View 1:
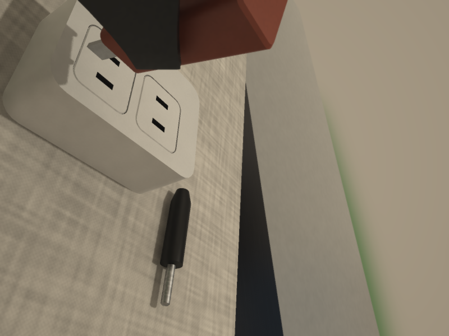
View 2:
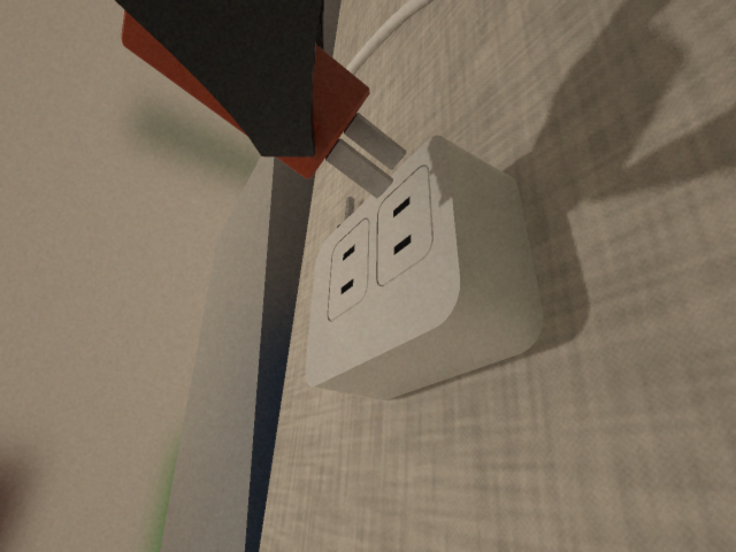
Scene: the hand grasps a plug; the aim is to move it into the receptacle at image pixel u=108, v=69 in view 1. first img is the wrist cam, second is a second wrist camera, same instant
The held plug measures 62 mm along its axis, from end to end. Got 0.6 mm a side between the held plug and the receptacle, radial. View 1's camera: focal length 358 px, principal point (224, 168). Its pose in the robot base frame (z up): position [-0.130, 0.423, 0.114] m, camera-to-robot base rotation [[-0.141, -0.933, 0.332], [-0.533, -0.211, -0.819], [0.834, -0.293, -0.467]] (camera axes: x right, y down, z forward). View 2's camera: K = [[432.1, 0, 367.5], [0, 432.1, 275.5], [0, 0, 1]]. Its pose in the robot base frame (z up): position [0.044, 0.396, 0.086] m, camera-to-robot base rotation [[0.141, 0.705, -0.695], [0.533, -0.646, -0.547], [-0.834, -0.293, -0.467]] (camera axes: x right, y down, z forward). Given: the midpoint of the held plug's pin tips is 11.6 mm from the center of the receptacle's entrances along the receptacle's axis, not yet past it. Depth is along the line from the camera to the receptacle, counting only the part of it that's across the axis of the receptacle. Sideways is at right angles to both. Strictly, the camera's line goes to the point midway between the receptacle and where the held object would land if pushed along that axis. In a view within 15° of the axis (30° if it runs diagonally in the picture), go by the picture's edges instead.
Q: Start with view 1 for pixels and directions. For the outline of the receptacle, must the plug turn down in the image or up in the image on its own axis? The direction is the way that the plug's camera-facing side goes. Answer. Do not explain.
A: up

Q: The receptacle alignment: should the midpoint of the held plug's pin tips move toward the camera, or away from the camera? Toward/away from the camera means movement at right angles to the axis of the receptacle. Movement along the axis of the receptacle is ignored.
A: away

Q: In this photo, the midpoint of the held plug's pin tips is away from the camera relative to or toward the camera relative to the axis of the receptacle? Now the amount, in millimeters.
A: toward, 7.5 mm

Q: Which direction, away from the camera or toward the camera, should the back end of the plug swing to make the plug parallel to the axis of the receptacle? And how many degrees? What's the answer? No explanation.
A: away, 18°
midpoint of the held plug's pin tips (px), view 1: (103, 36)
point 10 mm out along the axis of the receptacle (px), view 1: (127, 57)
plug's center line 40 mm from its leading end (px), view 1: (195, 8)
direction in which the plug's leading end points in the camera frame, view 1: [-0.80, -0.04, 0.60]
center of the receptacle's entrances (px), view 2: (401, 225)
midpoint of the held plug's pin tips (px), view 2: (393, 174)
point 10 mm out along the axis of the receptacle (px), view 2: (371, 212)
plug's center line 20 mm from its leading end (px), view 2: (325, 122)
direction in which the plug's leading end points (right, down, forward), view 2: [0.80, 0.56, 0.23]
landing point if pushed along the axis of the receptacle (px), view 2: (429, 193)
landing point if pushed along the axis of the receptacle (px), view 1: (80, 52)

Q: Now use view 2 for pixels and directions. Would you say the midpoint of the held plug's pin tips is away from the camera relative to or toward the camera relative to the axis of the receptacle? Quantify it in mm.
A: toward, 5.8 mm
